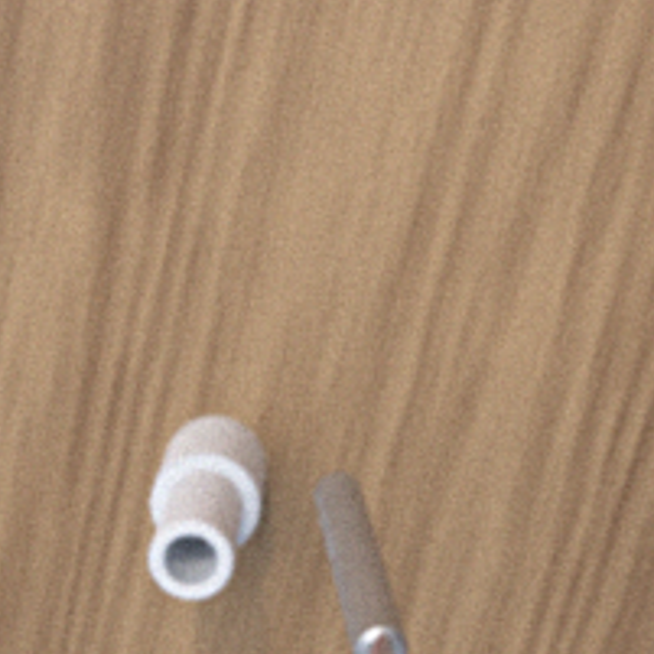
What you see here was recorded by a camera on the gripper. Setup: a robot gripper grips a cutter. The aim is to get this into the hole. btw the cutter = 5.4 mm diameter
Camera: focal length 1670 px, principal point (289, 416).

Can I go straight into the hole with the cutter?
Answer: Not yet. Tilt the cutter's back end 10 deg to the left and 8 deg nearer to the camera, pivoting on its leading end. Move the cutter 15.7 mm to the left and 13.8 mm further from the camera. Then push it straight in.

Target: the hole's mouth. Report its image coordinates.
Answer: (190, 561)

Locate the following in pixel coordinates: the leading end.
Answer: (337, 490)

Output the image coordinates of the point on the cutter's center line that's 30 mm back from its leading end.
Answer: (377, 636)

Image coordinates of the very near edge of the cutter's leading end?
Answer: (340, 473)

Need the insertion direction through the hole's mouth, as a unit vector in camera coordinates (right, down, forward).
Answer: [0.04, -0.29, 0.95]

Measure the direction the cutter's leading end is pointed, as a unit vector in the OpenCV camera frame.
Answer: [-0.11, -0.44, 0.89]

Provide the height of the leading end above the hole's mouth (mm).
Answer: 5.7 mm

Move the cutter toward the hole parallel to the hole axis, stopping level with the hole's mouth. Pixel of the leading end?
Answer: (338, 474)

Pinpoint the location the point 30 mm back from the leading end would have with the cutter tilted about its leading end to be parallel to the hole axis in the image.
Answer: (333, 594)
